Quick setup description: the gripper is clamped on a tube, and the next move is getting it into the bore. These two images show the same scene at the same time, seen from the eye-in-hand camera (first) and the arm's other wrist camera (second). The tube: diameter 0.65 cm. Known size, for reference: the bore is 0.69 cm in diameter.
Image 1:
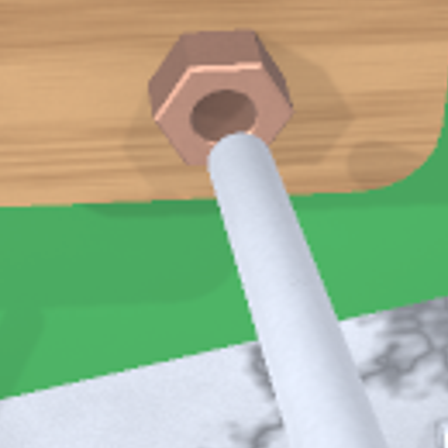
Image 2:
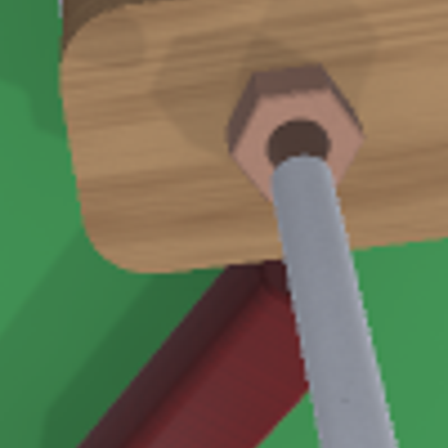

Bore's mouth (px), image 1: [224, 118]
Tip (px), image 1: [239, 162]
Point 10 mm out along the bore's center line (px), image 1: [236, 175]
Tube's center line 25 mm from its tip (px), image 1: [278, 274]
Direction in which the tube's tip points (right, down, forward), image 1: [0.02, -0.36, 0.93]
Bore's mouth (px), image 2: [297, 148]
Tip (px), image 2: [300, 179]
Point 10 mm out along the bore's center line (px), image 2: [310, 191]
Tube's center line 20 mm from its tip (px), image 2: [330, 317]
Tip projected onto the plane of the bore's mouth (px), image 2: [291, 147]
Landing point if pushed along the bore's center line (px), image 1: [230, 119]
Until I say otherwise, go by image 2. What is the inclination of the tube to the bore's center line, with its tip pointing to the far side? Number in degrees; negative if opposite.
-13.8
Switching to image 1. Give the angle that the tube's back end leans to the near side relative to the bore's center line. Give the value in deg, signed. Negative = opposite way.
13.8
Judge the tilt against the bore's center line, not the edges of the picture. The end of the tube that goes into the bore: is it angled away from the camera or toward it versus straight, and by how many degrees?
Away from the camera, 13.8°
